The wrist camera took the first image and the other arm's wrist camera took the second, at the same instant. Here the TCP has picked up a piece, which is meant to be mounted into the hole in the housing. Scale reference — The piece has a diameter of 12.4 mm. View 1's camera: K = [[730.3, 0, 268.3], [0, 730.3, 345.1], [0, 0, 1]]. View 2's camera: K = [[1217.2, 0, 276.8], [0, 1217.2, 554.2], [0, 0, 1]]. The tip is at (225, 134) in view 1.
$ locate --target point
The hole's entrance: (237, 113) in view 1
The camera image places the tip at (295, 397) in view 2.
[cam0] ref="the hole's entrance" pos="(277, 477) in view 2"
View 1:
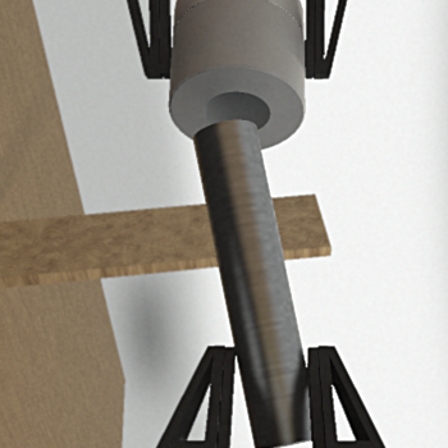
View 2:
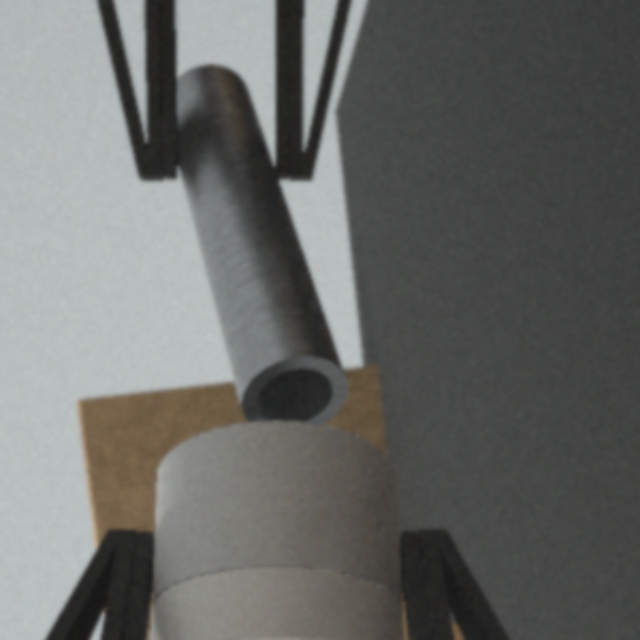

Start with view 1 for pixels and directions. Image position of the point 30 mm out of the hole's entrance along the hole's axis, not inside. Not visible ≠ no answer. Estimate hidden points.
(234, 249)
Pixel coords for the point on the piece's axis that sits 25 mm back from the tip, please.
(251, 261)
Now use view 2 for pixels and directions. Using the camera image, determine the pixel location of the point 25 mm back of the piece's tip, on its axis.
(253, 257)
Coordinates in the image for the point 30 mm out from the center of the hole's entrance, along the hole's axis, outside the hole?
(277, 260)
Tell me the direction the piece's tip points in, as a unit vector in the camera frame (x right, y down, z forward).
[0.20, 0.78, -0.59]
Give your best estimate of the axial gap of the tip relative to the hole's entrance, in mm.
8
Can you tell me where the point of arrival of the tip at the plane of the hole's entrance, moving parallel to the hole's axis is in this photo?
(295, 460)
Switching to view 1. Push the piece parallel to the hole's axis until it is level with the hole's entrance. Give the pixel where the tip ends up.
(225, 99)
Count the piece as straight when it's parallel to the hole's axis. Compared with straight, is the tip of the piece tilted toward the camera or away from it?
The tip is tilted 13° toward the camera.
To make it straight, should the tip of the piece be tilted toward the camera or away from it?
The tip should be tilted 13° away from the camera.
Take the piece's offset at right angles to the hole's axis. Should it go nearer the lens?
No
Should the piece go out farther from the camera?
Yes
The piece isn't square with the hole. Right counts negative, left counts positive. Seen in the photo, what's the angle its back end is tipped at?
-13°
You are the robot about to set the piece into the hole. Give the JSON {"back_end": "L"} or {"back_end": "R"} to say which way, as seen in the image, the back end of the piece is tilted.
{"back_end": "R"}
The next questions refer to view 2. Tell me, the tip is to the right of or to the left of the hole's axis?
Right
